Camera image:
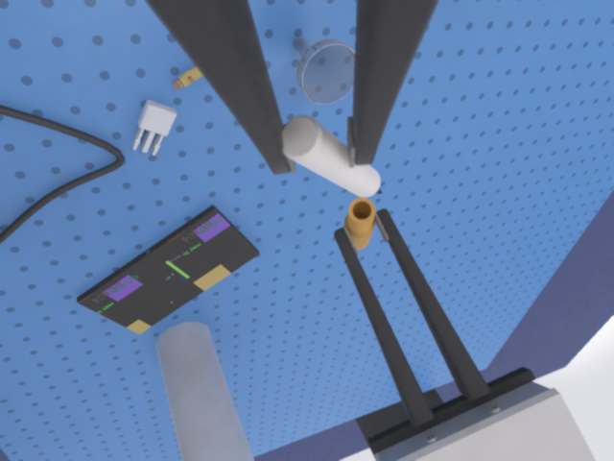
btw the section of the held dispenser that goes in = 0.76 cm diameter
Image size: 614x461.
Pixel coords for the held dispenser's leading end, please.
[380, 192]
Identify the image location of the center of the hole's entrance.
[362, 210]
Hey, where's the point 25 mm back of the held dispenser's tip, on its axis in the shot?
[366, 183]
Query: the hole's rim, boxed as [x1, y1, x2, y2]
[352, 201, 371, 219]
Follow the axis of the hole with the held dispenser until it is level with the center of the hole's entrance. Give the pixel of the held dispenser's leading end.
[378, 200]
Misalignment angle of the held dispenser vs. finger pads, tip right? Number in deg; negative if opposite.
19
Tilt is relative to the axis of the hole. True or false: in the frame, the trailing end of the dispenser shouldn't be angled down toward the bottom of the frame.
True
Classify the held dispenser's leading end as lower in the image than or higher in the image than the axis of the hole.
Higher
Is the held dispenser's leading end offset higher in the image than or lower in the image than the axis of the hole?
Higher
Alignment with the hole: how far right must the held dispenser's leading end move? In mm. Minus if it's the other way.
-8
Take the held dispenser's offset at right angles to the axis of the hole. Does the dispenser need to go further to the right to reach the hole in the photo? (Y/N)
N
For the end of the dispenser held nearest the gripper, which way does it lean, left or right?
left
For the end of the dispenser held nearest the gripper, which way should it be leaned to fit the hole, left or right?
right
